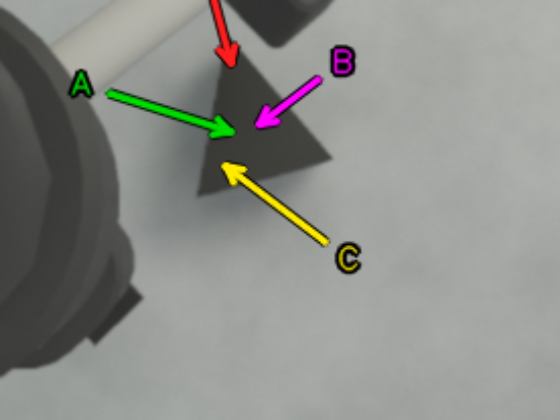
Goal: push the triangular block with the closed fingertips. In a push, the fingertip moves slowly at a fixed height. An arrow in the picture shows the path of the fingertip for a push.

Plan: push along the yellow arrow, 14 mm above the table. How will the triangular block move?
It slides, and turns clockwise by about 25° (seen from above).

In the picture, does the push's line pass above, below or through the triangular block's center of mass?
Below it

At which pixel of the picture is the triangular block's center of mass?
(249, 134)

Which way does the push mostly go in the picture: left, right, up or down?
left

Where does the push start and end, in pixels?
From (325, 241) to (225, 166)
